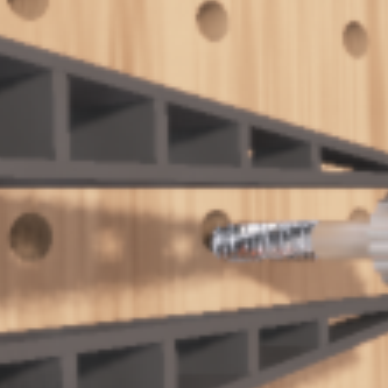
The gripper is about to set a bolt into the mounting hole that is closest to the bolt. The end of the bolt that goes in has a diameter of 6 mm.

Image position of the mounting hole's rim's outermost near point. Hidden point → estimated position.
(200, 231)

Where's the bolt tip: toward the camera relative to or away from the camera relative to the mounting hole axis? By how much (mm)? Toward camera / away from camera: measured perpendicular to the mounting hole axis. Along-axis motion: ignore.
away, 0.1 mm

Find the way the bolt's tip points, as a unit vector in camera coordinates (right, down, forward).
[-0.79, 0.05, 0.61]

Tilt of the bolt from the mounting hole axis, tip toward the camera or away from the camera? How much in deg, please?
toward, 1°

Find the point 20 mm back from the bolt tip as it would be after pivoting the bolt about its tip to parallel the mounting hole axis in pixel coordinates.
(319, 240)
